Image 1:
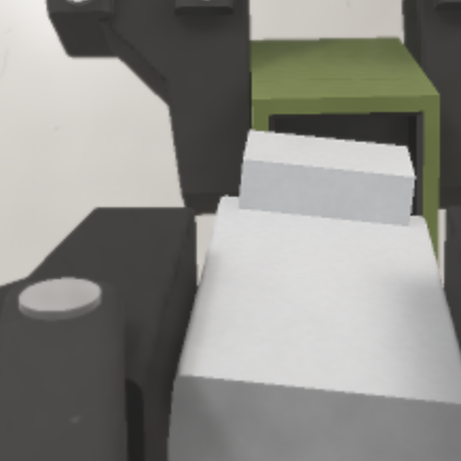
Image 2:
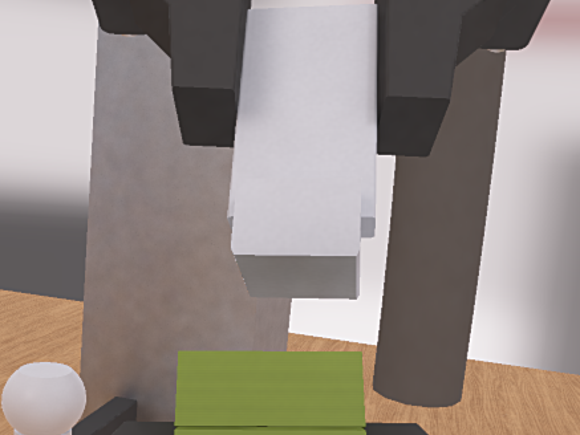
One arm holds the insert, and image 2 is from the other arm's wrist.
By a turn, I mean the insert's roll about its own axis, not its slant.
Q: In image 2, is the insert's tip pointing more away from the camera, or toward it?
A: Toward
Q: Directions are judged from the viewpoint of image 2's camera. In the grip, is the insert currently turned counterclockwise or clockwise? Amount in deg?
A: 6° counterclockwise
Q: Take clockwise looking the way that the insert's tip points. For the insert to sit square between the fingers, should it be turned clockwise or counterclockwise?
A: Counterclockwise
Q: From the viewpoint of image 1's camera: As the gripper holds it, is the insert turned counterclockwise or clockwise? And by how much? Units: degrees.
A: 6° clockwise
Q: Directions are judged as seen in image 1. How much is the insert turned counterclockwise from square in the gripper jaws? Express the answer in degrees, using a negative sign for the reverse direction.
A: -6
